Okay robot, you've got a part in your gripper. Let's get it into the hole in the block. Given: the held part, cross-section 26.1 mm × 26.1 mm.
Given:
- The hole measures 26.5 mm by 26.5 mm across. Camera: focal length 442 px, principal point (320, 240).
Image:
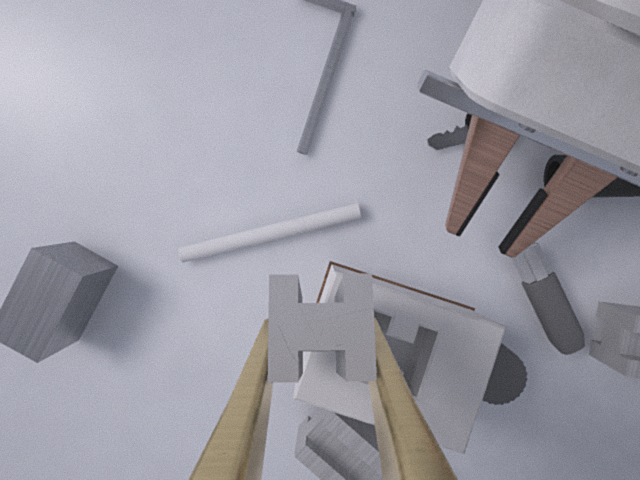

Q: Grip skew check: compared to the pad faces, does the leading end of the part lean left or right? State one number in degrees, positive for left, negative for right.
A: 1
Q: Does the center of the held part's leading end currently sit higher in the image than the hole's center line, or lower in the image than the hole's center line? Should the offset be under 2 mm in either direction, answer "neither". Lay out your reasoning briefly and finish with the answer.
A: Leading end at (319, 334), hole at (395, 354)
Gap along the axis ≈ 12.8 mm
Pushed straight in, it lands at (319, 327)
Its miss has a component of 27.4 px up in the image
Scale that way ≈ 2.61 px/mm
Offset = 27.4 / 2.61 = 10.5 mm
=> higher
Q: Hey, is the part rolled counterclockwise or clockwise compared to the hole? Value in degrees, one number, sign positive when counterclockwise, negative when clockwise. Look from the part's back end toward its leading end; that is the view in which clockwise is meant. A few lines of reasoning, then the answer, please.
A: Across its leading end, its midline runs from (282, 335) to (355, 334)
Matched to the hole, that would run from (284, 323) to (354, 346)
So it's rolled about 19° counterclockwise
=> 19
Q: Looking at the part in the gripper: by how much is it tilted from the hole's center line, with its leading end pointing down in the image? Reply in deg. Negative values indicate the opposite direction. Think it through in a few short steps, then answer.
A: Leading end at (319, 334)
30 mm back along its center line: (320, 330)
If it were straight, that would be at (319, 358)
The difference has a component of 27.0 px up in the image
At about 3.47 px/mm, that's 27.0 / 3.47 = 7.8 mm
Its back end leans asin(7.8 / 30) = 15° that way, so its leading end points down in the image
=> 15
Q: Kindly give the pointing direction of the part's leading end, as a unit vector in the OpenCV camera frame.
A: [-0.01, 0.25, 0.97]
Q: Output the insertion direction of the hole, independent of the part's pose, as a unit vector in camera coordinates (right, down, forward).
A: [0.00, -0.01, 1.00]
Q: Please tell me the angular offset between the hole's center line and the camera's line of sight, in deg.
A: 18
